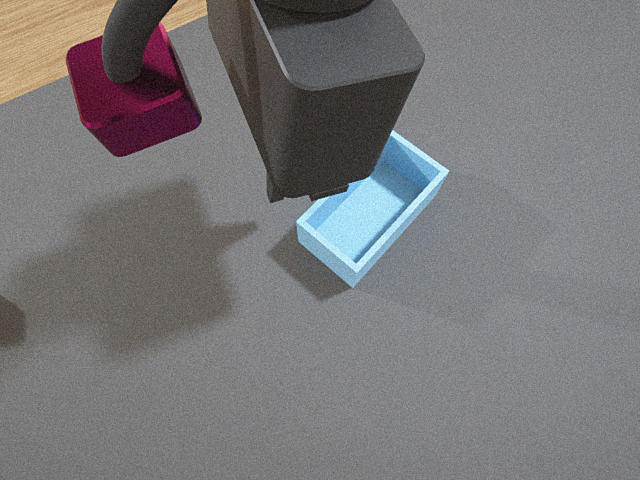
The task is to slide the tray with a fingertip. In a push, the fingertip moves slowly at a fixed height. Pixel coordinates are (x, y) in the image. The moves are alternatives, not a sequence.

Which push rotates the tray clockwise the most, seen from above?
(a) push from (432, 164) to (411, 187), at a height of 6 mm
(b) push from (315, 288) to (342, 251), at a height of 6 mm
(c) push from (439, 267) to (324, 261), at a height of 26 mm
(c)

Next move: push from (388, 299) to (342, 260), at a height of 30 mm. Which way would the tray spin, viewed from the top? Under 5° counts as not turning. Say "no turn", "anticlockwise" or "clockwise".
clockwise

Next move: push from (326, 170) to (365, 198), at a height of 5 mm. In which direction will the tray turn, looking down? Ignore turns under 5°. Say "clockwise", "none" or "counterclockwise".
clockwise

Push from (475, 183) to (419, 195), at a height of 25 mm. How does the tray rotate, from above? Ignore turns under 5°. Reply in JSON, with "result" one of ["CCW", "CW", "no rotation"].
{"result": "CCW"}

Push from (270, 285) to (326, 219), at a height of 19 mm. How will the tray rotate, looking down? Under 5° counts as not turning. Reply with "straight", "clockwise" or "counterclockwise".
clockwise

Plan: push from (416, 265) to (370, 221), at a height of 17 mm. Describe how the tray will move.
It slides, and turns clockwise by about 15° (seen from above).

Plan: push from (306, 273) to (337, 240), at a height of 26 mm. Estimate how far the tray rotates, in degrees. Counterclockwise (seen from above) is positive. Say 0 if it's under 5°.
0

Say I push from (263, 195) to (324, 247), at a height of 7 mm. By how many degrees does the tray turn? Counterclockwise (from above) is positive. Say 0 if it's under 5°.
24

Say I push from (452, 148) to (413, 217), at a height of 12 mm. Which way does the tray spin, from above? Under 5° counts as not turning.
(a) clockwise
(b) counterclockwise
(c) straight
a
